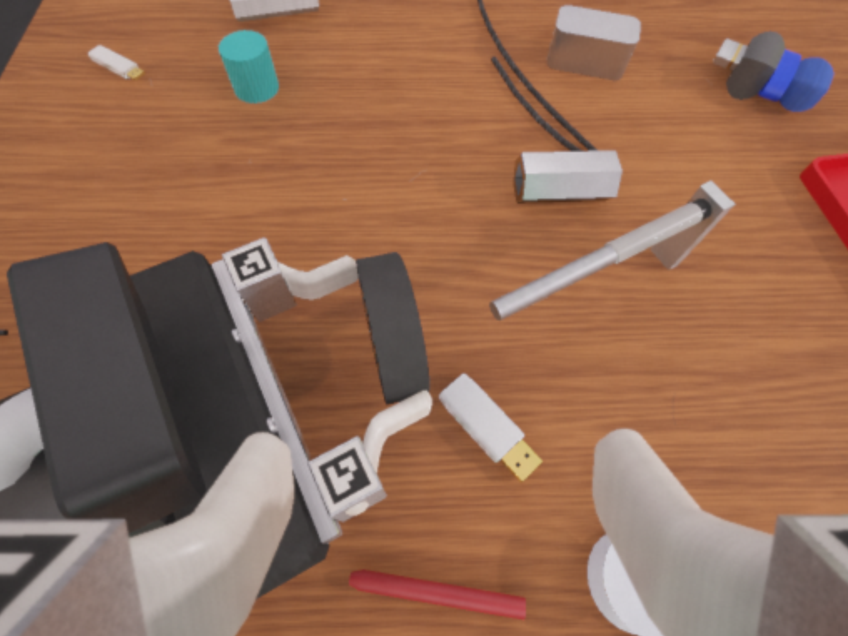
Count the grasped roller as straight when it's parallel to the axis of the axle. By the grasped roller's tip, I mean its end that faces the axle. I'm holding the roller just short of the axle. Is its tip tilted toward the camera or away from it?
Toward the camera.
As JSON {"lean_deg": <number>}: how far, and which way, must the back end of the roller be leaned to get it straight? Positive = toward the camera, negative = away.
{"lean_deg": 5}
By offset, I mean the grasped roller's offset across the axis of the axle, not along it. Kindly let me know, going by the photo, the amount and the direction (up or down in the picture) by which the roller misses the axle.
Up, 10 mm
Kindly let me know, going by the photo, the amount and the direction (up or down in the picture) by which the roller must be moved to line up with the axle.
Down, 10 mm
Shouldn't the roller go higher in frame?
No
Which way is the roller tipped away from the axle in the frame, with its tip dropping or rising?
dropping
